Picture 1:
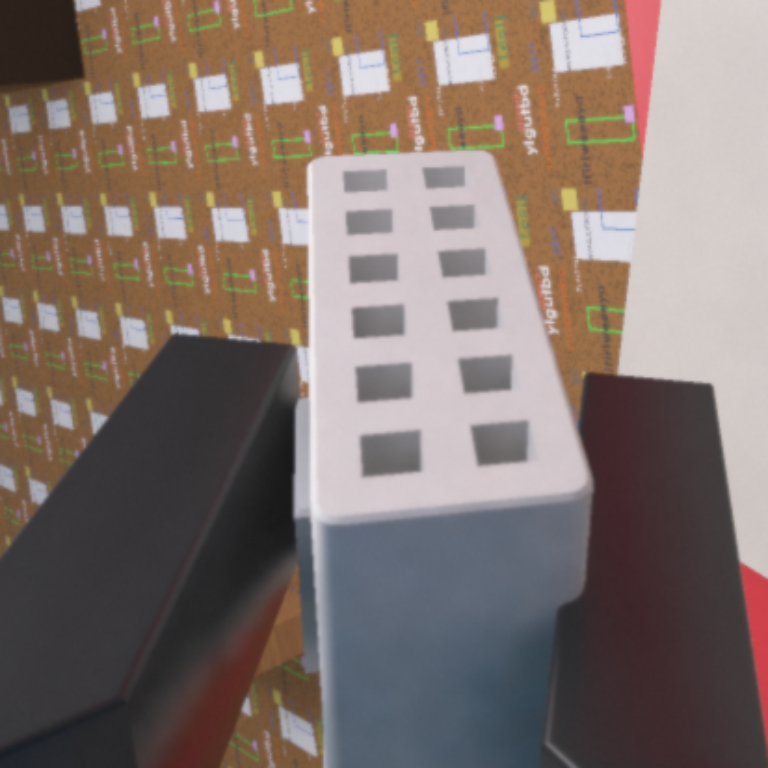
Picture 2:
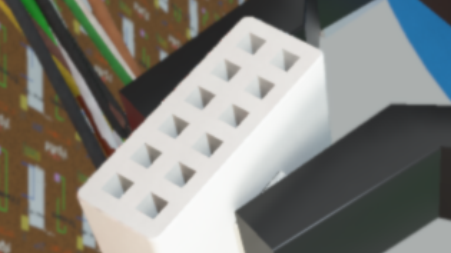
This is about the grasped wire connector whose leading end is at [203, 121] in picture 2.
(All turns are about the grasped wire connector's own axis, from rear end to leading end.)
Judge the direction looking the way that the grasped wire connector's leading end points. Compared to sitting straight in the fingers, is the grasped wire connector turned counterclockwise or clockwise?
clockwise
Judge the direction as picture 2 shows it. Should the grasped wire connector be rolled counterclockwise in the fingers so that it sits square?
no
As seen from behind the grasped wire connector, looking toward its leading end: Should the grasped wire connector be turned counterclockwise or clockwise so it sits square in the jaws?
counterclockwise
